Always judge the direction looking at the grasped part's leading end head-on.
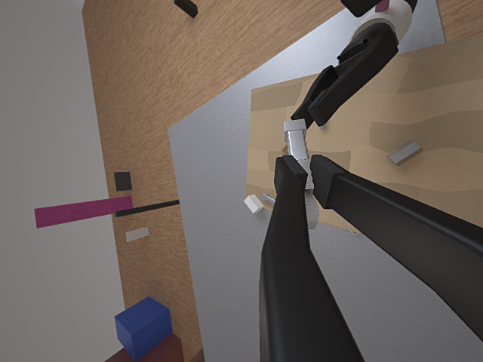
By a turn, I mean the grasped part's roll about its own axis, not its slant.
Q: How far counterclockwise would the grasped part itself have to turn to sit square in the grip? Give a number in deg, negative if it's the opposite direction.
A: 13
